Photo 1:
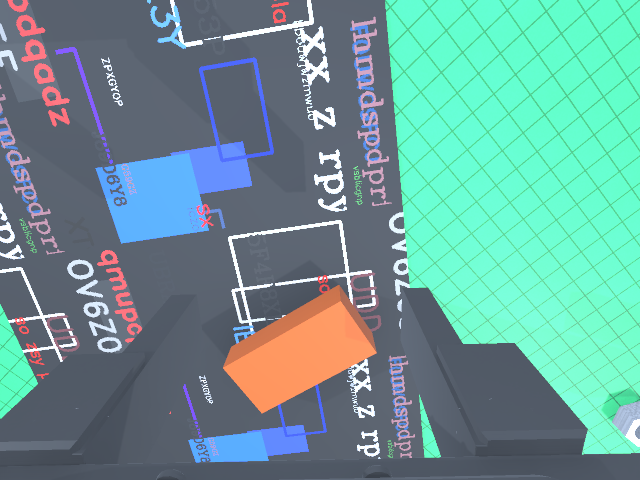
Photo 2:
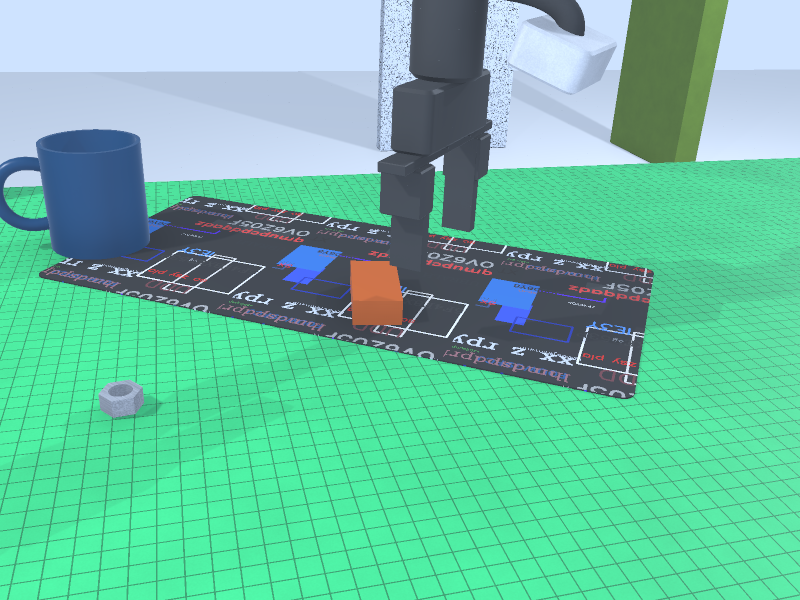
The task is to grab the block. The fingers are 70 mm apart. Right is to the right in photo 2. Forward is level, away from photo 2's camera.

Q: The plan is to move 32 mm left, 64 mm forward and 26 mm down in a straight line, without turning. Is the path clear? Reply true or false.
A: true
